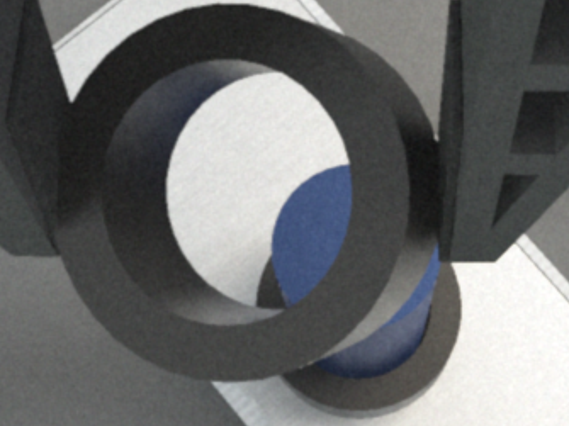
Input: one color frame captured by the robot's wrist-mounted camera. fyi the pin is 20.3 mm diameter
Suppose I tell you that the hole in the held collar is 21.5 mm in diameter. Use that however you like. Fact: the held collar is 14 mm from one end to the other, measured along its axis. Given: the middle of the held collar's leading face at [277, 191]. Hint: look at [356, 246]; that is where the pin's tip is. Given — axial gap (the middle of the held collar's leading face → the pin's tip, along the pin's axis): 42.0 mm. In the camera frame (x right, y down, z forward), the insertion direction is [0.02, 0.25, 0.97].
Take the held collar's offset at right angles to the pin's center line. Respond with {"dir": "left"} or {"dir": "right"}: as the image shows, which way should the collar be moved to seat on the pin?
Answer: {"dir": "right"}
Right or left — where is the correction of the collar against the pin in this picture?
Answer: Right
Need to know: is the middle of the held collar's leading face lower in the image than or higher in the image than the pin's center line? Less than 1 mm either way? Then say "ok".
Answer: Lower
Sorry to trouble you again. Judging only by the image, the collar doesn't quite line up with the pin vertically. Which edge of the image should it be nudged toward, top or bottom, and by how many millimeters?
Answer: Top, 3.3 mm
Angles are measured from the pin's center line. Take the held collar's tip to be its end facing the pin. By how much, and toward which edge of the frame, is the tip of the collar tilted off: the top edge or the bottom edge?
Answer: 13.4° toward the top edge
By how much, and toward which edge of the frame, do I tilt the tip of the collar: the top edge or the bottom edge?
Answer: 13.4° toward the bottom edge
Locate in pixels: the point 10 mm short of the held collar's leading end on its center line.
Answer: [241, 192]
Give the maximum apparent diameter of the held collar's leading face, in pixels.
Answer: 339 px
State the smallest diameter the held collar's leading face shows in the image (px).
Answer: 322 px
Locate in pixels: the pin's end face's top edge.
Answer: [356, 163]
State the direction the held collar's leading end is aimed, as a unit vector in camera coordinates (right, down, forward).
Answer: [0.26, 0.01, 0.96]
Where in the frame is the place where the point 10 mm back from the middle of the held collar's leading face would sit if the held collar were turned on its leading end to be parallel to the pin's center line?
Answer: [270, 163]
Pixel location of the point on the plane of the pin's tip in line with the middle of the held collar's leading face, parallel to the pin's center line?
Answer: [298, 273]
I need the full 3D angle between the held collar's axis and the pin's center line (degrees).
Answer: 19.7 deg
